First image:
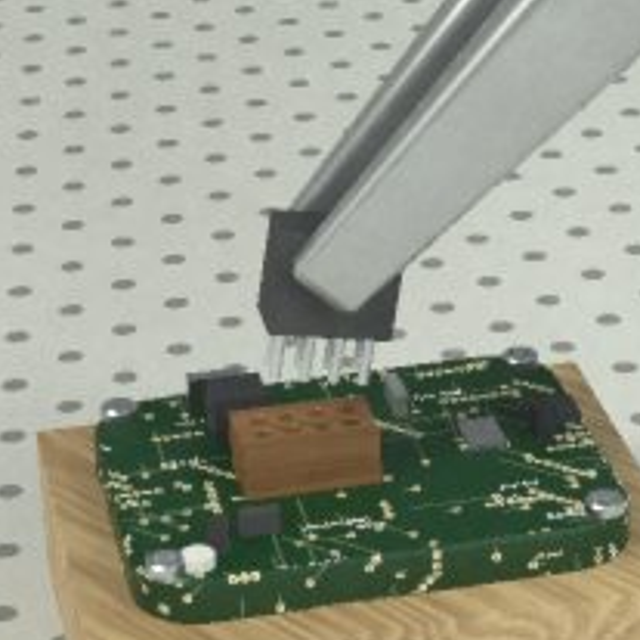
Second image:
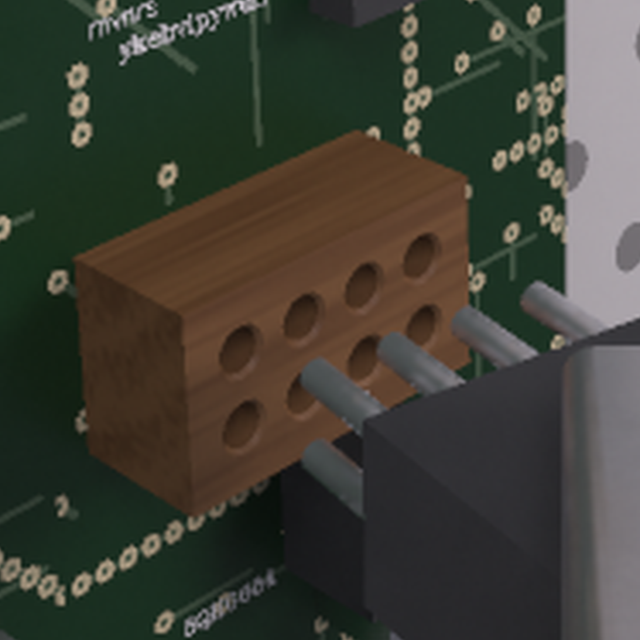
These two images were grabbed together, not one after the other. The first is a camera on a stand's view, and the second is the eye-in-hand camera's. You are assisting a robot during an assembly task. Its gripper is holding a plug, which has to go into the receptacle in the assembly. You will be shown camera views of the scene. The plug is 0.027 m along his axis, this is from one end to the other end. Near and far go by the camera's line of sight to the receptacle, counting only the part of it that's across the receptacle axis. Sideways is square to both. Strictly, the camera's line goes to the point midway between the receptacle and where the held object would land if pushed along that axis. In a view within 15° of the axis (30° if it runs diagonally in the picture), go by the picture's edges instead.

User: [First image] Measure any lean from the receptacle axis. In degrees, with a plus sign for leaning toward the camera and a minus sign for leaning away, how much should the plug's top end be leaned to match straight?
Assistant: +2°
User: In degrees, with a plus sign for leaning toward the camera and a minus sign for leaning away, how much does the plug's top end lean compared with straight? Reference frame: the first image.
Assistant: -2°
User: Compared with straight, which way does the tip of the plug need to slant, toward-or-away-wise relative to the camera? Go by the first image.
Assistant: Away from the camera
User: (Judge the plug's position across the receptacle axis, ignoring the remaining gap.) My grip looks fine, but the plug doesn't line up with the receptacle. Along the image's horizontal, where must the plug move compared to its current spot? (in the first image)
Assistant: To the left of it.
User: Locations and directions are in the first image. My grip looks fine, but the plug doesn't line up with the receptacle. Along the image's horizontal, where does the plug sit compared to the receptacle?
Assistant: To the right of it.
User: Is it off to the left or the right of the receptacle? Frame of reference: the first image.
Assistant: right
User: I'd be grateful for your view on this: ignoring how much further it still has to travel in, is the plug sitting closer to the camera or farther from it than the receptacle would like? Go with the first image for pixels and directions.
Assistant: closer
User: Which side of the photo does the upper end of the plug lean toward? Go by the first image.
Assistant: The right.
